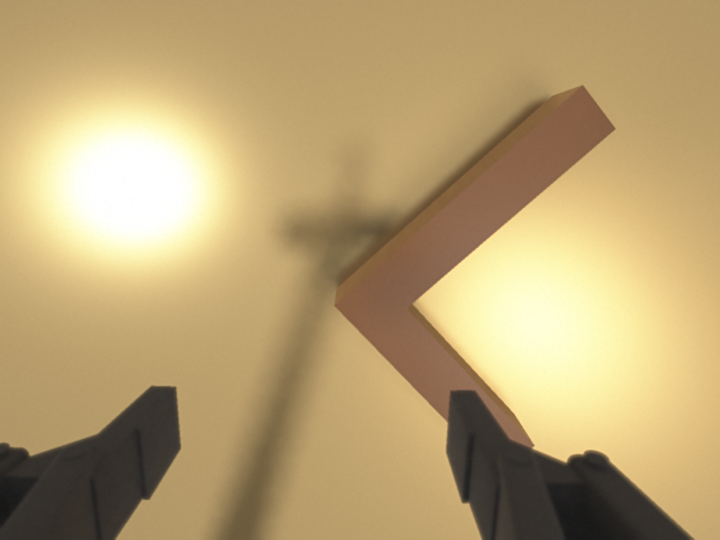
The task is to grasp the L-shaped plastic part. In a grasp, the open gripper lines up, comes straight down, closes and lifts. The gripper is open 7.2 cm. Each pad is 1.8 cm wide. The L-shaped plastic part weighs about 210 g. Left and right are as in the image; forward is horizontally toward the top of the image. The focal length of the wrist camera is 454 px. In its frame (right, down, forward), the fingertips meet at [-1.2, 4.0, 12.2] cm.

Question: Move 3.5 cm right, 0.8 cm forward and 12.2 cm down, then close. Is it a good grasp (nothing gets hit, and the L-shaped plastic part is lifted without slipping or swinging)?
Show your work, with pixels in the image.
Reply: Open fingertips: [332, 278] and [468, 280]
Their height above the table: 2.1 cm
Way in: clear.
The fingers overlap it by 1.2 cm from their tips.
Width at the pads: 5.3 cm
Once gripped, the pads press on it head-on.
Weight: about 210 g
Center of mass: [455, 287], 3.6 cm horizontally from the middle of where it's gripped
The pads can hold that.
Answer: Yes

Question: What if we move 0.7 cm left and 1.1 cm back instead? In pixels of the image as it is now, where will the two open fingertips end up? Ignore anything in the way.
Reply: [156, 453] and [420, 456]

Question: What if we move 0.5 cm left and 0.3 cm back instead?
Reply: [163, 429] and [429, 432]

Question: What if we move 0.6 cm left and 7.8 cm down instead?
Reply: [234, 320] and [399, 323]

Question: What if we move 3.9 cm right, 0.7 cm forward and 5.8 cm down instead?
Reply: [335, 320] and [519, 323]

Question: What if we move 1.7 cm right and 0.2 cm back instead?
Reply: [242, 423] and [508, 427]

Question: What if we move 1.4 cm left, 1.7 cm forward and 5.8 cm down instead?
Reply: [196, 295] and [384, 298]

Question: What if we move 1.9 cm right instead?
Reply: [249, 417] and [516, 420]
